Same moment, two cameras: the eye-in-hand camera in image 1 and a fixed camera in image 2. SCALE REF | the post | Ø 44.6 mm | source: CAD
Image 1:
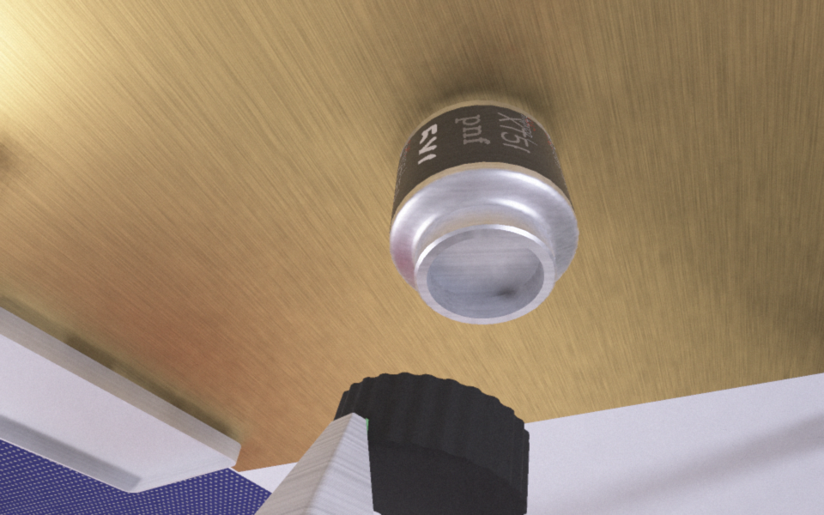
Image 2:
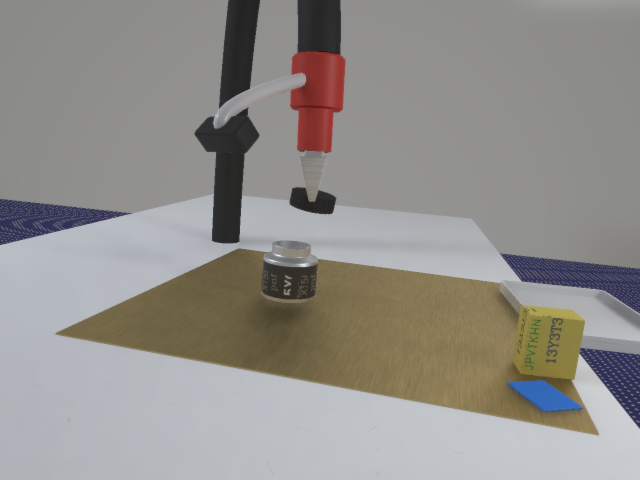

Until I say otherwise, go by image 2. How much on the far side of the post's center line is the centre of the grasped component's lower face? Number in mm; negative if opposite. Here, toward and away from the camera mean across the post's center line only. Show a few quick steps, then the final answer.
Image 2: leading end at (311, 207), post at (291, 244)
Image 1: leading end at (431, 427), post at (484, 281)
Let g be the gap along the axis, d the offset away from image 2's camera, and s the offset to the right in image 2
s ≈ 19.0 mm
In image 2 it looks 42.8 mm out along the axis: 0.98 g + 0.2 d = 42.8
In image 1 it looks -17.0 mm across the axis (right is positive): 0.52 d - 0.86 s = -17.0
Solving: g = 43.9 mm, d = -1.3 mm
Final answer: -1.3

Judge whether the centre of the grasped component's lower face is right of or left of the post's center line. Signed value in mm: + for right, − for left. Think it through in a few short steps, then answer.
Leading end at (311, 207), post at (291, 244)
Gap along the axis ≈ 44.0 mm
Pushed straight on, it lands at (308, 245)
Its miss has a component of 16.6 px right
Scale that way ≈ 0.88 px/mm
Offset = 16.6 / 0.88 = 18.9 mm
Final answer: 18.9

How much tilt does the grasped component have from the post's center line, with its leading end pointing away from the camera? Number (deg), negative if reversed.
5
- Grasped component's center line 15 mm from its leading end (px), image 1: (420, 484)
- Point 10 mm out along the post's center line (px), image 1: (486, 305)
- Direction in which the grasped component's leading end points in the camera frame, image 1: [0.21, -0.68, 0.70]
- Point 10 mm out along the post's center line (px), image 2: (292, 235)
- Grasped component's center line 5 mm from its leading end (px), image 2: (312, 203)
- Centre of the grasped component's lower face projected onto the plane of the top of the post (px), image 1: (434, 302)
